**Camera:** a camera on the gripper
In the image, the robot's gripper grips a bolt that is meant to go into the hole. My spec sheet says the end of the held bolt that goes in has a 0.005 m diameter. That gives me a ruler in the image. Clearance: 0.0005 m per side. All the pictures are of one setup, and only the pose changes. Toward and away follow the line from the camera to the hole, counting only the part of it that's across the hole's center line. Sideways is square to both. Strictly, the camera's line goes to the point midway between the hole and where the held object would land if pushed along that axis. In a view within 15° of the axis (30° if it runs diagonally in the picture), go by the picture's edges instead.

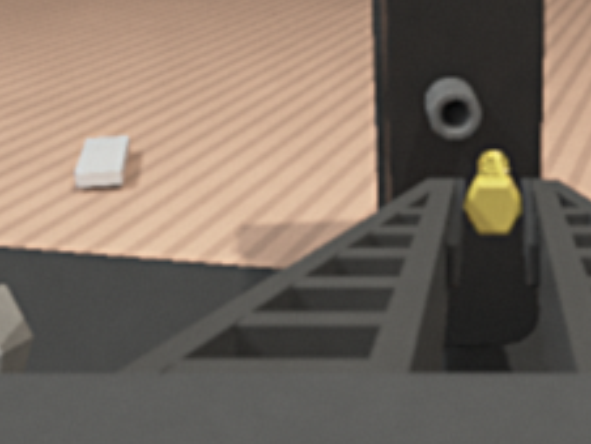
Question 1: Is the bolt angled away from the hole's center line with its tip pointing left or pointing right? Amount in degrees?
right, 5 degrees
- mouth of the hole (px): (455, 116)

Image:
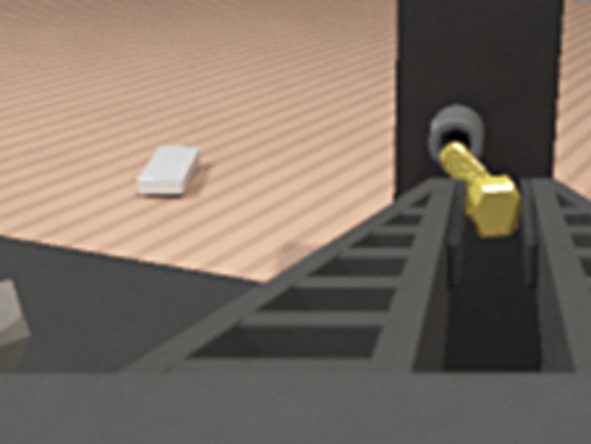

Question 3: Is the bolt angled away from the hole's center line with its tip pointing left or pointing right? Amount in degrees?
left, 15 degrees
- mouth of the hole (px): (455, 145)

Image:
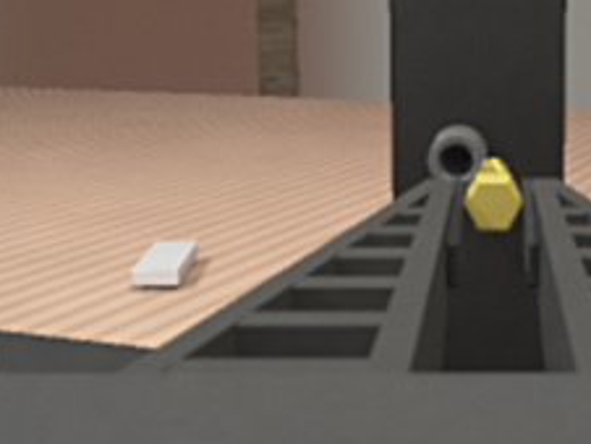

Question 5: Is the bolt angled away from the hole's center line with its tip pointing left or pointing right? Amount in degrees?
0 degrees
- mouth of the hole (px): (457, 162)

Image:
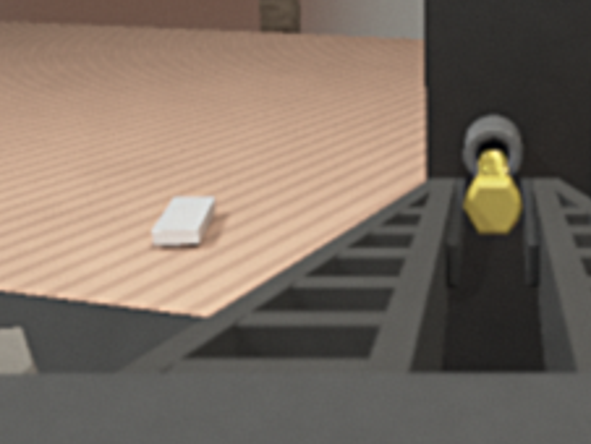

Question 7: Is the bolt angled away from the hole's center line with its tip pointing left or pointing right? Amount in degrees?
0 degrees
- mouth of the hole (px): (493, 156)

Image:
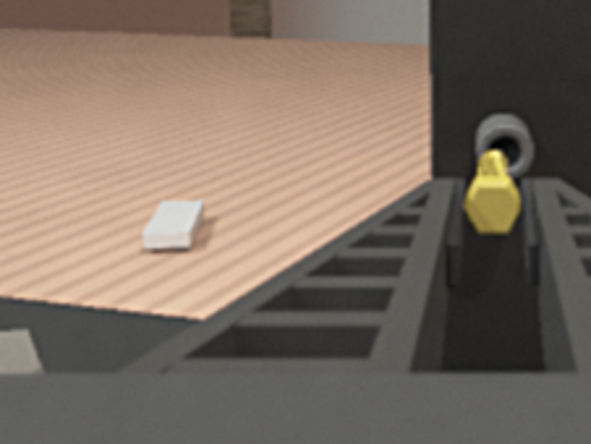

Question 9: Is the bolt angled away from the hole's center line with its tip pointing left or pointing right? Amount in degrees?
right, 2 degrees
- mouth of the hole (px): (505, 153)

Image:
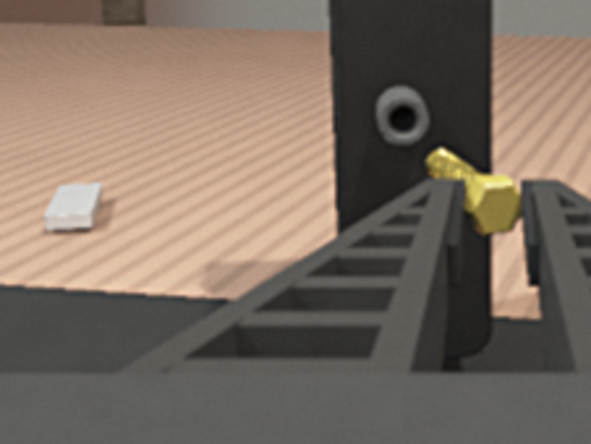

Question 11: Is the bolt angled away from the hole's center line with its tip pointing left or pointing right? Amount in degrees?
left, 12 degrees
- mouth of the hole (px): (403, 121)

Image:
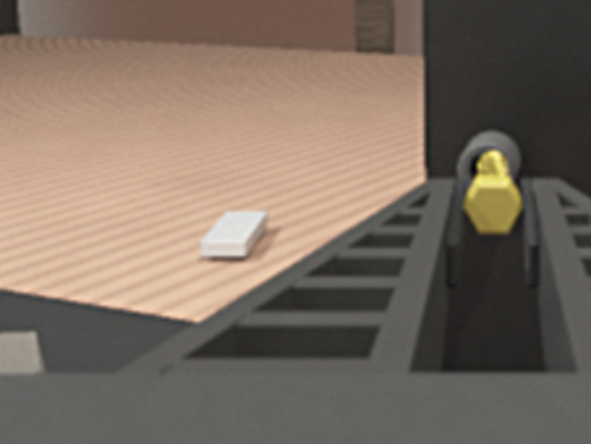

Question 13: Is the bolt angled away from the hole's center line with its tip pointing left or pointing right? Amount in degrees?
left, 5 degrees
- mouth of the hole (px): (486, 172)

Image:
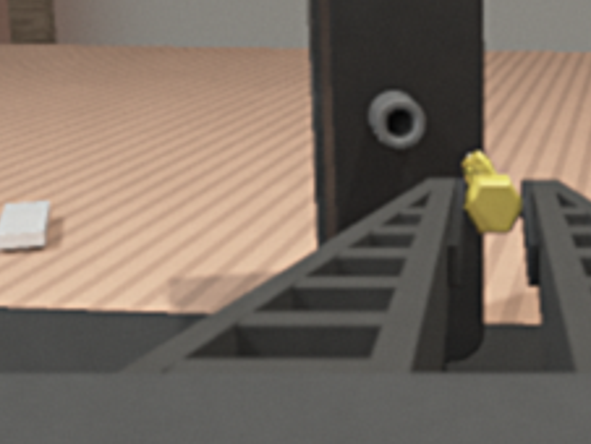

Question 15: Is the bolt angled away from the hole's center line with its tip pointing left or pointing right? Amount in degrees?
right, 7 degrees
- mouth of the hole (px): (400, 124)
